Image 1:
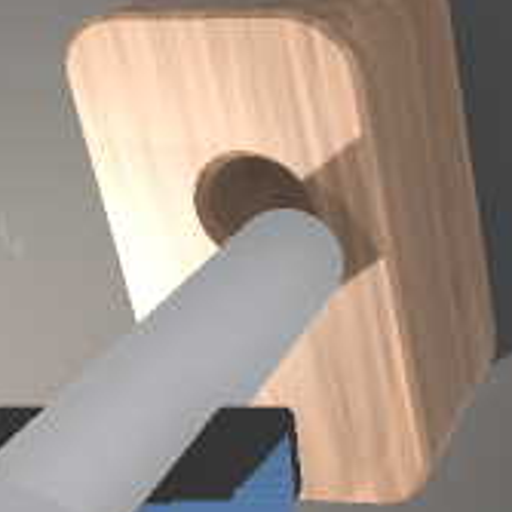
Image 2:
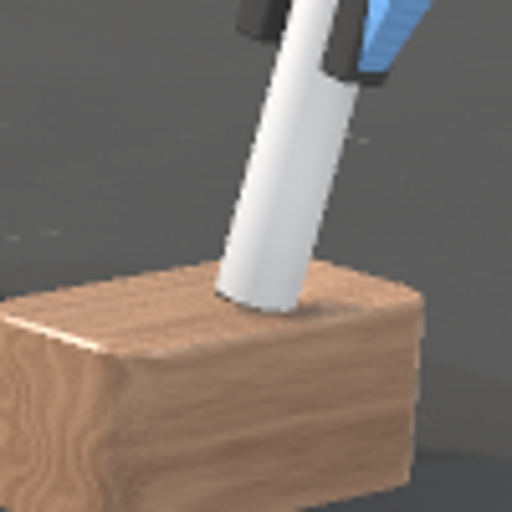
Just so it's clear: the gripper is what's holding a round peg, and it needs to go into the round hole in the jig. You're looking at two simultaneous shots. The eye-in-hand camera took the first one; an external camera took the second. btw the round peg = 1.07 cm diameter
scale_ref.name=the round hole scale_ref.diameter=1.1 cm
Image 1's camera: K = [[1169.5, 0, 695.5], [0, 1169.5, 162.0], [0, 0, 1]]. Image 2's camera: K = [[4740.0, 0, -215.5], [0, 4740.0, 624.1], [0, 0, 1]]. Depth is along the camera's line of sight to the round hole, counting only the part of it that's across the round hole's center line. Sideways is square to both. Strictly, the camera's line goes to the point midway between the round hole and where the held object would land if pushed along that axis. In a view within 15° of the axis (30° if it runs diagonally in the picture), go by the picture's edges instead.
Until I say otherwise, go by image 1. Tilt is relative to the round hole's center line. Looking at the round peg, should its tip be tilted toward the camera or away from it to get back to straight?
toward
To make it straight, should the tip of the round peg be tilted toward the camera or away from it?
The tip should be tilted 11.3° toward the camera.
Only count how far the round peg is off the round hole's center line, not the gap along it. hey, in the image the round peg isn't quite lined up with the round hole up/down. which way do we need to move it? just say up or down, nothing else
up
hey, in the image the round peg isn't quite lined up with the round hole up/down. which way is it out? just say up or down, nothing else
down
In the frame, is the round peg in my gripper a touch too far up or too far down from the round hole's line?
down
